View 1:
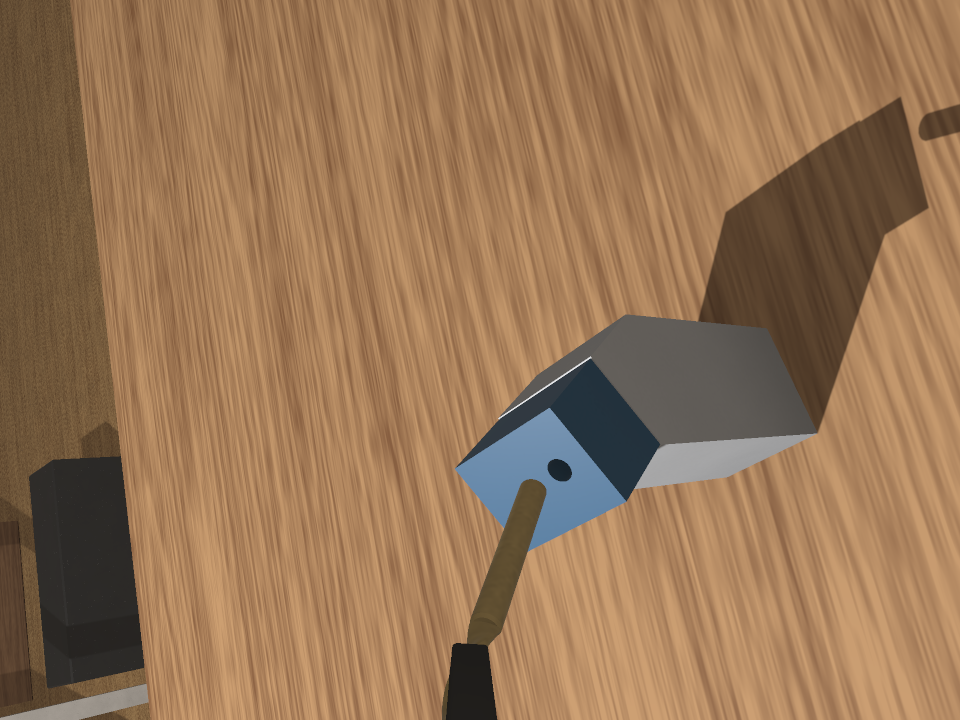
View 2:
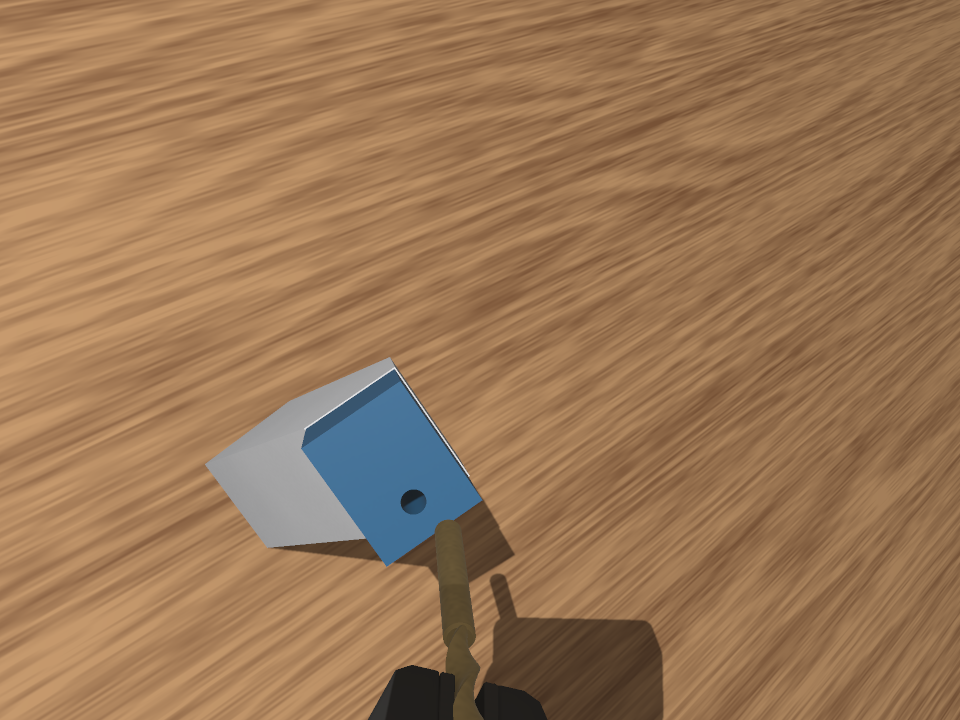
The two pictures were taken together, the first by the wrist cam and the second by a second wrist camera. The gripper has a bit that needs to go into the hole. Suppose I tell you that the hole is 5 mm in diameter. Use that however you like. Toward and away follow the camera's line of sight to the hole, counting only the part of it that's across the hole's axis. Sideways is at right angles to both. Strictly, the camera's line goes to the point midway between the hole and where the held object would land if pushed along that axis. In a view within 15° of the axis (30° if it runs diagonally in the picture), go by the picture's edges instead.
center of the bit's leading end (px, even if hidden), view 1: (533, 488)
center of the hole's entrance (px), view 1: (559, 470)
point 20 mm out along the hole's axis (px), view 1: (514, 532)
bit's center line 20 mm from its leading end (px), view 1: (506, 567)
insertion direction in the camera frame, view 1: [0.45, -0.43, 0.78]
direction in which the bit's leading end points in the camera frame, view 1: [0.26, -0.49, 0.83]
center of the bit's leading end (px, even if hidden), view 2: (447, 530)
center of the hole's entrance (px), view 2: (413, 502)
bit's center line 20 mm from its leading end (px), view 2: (454, 591)
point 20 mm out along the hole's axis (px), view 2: (422, 532)
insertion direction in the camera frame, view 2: [-0.15, -0.10, 0.98]
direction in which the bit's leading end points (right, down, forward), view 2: [-0.09, -0.30, 0.95]
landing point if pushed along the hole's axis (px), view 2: (439, 509)
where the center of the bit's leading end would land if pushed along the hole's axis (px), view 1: (564, 447)
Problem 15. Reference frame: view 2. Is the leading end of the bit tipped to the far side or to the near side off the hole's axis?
near side
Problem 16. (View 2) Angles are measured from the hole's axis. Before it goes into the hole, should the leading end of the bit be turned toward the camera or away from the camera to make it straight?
away
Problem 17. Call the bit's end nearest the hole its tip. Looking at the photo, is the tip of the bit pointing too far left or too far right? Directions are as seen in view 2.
It's pointing too far right.
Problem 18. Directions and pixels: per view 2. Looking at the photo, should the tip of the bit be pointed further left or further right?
It should be pointed further left.
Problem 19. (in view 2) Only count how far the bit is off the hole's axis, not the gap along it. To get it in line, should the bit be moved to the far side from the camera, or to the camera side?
To the camera side, 3.2 mm.
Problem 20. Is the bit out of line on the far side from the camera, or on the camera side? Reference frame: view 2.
On the far side from the camera, 3.2 mm.
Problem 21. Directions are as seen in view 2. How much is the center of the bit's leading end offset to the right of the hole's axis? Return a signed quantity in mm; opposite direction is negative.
4.3
